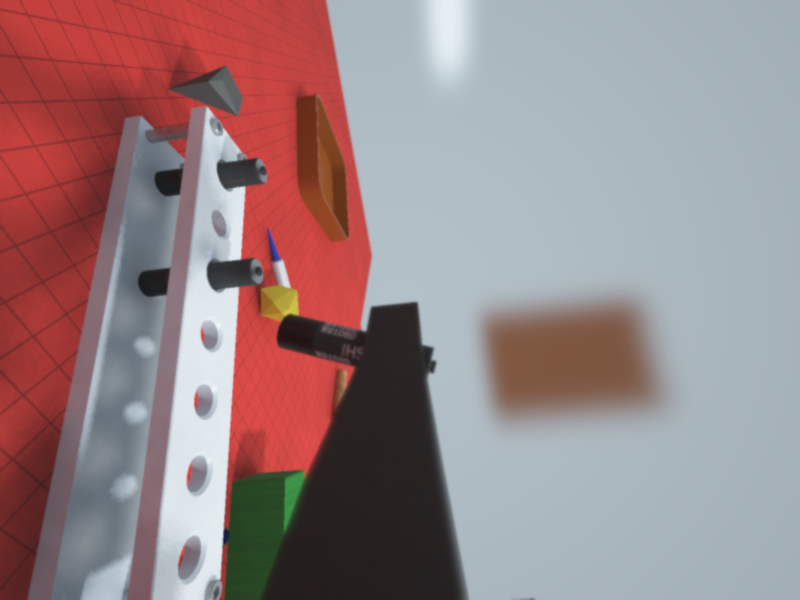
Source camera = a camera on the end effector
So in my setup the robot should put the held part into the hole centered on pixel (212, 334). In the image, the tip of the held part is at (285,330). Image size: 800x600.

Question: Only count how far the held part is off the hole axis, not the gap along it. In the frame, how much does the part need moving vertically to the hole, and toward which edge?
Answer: 1 mm, toward the top edge
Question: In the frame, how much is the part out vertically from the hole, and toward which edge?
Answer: 1 mm, toward the bottom edge
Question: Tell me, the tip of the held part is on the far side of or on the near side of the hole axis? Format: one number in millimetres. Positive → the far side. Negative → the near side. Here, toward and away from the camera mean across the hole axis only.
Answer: -22
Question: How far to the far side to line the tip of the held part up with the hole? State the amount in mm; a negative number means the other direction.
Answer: 22
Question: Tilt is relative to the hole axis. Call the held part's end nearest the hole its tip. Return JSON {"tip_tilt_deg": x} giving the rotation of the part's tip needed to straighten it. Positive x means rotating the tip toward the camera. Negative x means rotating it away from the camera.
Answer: {"tip_tilt_deg": 5}
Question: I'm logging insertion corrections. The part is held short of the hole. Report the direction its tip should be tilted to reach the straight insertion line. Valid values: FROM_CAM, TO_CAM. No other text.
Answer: TO_CAM
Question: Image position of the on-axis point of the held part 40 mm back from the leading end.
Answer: (416,362)
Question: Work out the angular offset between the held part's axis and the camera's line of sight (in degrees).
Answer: 64°
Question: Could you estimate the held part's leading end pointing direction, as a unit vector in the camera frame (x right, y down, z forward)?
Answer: [-0.96, -0.21, 0.16]
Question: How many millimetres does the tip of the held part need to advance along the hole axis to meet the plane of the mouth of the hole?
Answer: 36 mm
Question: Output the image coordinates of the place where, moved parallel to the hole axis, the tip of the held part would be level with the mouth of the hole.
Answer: (169,342)
